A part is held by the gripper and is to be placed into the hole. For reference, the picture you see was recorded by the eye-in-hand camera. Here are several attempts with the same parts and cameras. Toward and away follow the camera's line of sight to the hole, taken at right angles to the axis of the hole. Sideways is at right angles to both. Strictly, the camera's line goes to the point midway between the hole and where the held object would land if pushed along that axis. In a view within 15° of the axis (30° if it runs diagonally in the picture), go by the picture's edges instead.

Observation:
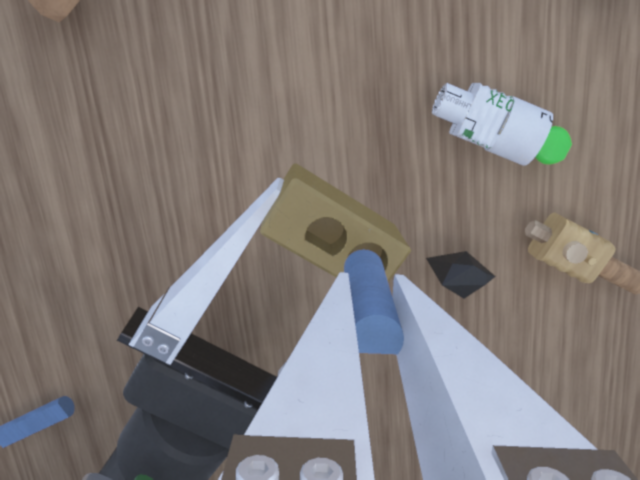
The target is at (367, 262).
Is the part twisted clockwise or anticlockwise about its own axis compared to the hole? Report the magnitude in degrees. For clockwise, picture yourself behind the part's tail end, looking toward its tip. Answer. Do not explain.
31 deg anticlockwise
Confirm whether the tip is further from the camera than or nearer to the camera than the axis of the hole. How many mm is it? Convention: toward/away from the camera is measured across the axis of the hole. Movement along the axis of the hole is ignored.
3.7 mm nearer
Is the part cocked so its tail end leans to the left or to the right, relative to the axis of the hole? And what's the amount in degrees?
3 deg left
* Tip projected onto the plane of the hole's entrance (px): (359, 256)

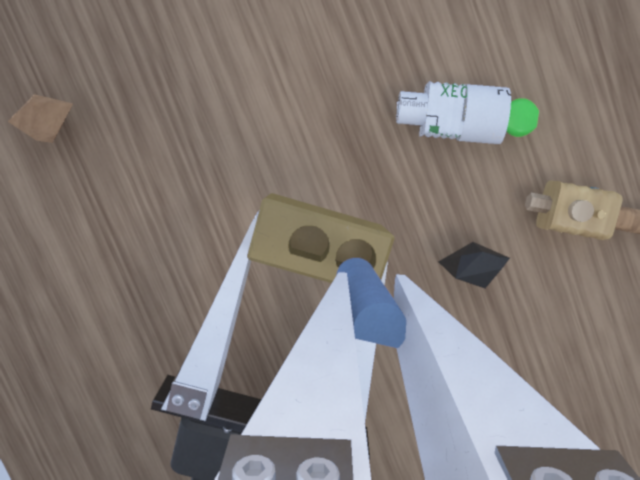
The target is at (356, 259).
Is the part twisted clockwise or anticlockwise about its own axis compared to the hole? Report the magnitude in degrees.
2 deg anticlockwise
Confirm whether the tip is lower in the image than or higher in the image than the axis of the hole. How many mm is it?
3.5 mm lower
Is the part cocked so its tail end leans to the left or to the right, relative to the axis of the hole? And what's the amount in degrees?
2 deg right
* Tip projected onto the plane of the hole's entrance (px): (352, 267)

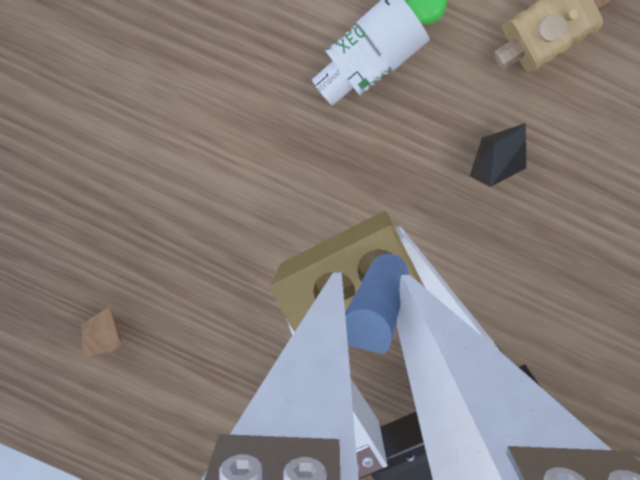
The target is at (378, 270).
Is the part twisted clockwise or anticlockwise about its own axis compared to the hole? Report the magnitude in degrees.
35 deg clockwise
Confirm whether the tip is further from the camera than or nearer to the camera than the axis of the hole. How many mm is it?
1.1 mm nearer
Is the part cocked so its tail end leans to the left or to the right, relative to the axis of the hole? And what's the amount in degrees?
11 deg left
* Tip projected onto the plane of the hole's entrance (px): (387, 265)

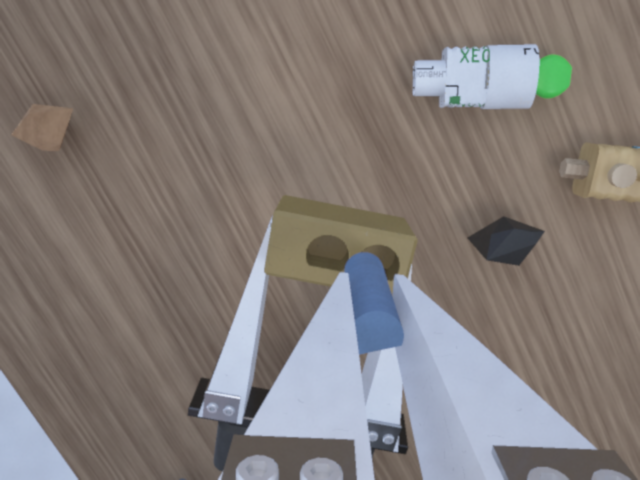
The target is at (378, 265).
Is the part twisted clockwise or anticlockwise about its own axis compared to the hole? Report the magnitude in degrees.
25 deg anticlockwise
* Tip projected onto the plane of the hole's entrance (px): (363, 266)

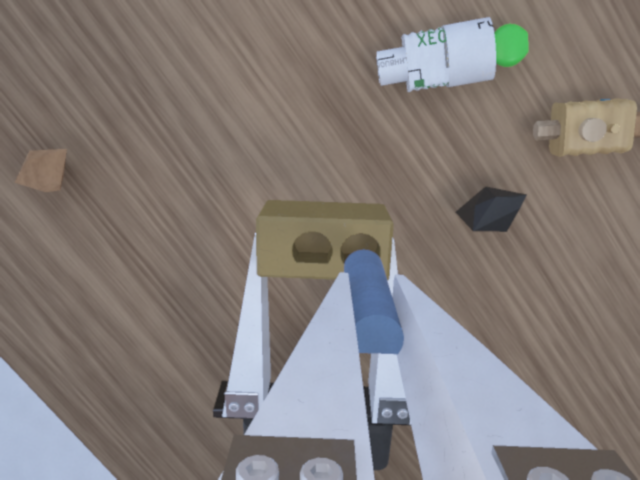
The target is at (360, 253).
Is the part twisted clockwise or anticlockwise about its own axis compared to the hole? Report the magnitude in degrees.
0 deg
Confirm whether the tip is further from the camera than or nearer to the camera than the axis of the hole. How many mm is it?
0.0 mm
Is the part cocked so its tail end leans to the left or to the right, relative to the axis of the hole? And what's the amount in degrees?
0 deg
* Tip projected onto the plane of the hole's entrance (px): (360, 253)

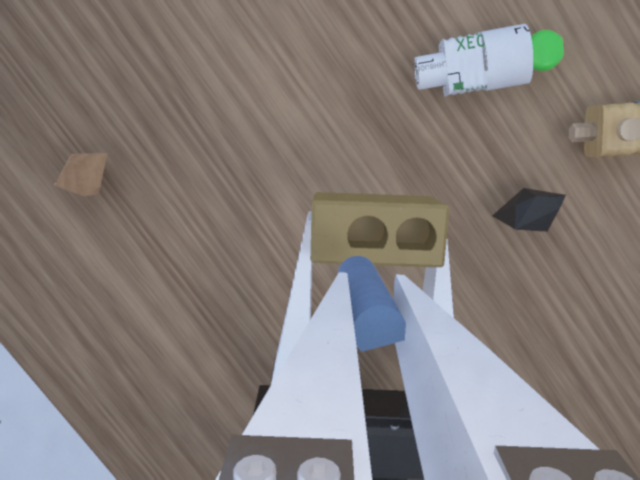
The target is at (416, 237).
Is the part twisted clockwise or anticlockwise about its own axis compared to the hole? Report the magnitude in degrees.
17 deg anticlockwise
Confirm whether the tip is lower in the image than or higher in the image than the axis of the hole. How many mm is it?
10.5 mm lower
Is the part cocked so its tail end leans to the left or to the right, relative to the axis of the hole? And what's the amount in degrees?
3 deg right
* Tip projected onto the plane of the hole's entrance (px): (354, 262)

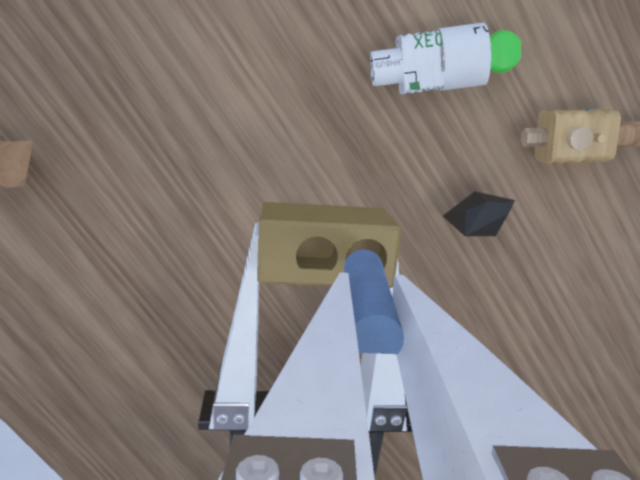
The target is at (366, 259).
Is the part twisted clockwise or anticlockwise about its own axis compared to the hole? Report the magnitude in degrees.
2 deg anticlockwise
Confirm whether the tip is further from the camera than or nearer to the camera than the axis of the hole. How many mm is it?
1.8 mm nearer
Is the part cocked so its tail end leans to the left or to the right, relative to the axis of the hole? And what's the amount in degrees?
5 deg left
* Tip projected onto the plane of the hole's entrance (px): (358, 258)
